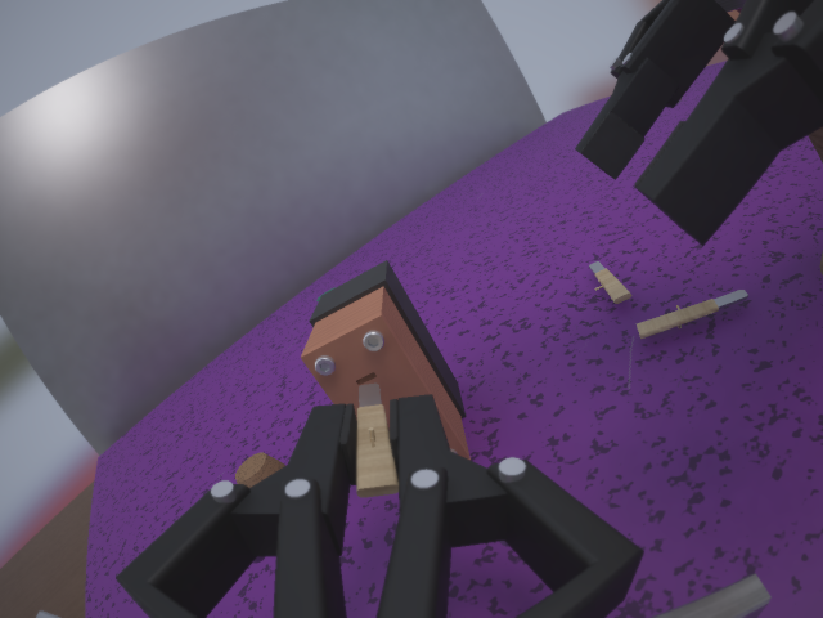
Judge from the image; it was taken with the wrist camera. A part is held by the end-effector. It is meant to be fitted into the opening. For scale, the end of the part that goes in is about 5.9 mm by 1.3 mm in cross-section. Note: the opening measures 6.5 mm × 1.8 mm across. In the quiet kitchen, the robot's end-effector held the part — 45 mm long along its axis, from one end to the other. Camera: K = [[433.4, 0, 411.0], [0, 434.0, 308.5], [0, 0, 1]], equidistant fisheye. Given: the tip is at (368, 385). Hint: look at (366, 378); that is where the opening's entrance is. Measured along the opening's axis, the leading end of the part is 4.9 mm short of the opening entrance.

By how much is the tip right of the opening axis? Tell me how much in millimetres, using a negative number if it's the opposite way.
1
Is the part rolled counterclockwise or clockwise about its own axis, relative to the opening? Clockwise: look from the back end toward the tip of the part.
Clockwise
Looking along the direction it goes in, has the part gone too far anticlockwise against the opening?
No
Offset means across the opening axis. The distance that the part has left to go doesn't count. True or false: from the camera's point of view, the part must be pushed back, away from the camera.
True
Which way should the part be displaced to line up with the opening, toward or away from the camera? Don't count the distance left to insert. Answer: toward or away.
away
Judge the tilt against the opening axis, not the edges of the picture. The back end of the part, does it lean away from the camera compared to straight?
No
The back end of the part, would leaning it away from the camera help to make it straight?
Yes
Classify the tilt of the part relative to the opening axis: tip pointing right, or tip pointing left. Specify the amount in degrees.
Left, 5°
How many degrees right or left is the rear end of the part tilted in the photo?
5° right.
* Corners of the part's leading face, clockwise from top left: (360, 385), (376, 383), (376, 385), (361, 387)
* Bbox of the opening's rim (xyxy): [356, 372, 376, 385]
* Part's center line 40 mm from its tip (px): (376, 474)
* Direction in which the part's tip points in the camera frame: [-0.13, -0.31, 0.94]
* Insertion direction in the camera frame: [-0.03, -0.35, 0.94]
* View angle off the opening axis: 30°
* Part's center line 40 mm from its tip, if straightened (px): (359, 481)
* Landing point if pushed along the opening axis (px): (369, 377)
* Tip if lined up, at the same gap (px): (365, 387)
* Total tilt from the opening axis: 6°
